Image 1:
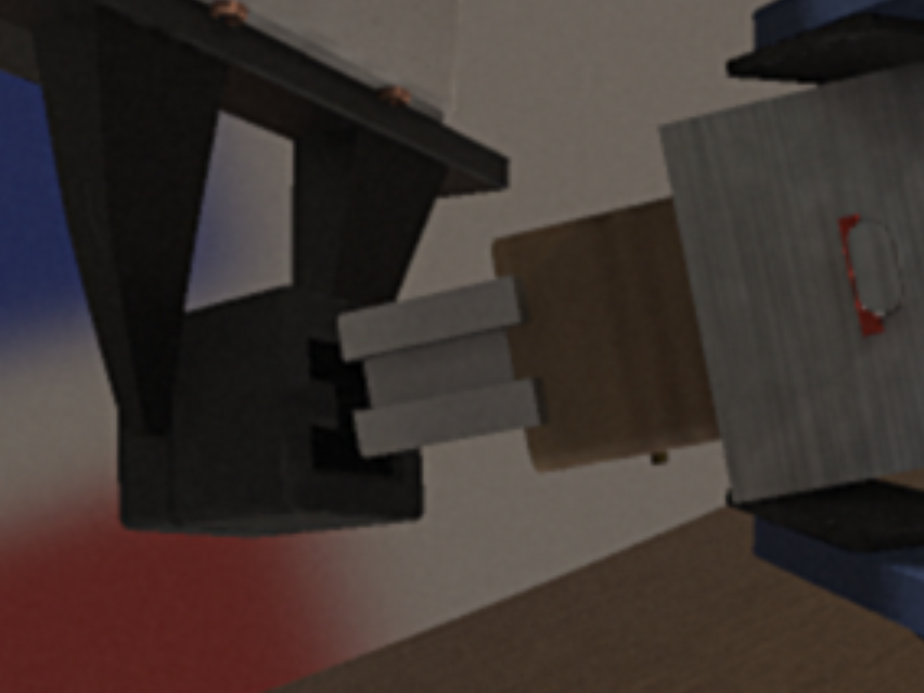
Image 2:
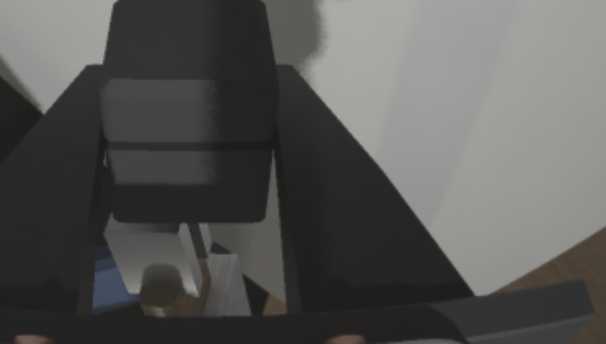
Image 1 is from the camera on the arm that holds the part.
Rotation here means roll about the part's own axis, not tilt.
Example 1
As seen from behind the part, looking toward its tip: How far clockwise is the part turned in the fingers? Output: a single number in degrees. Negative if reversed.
2.6
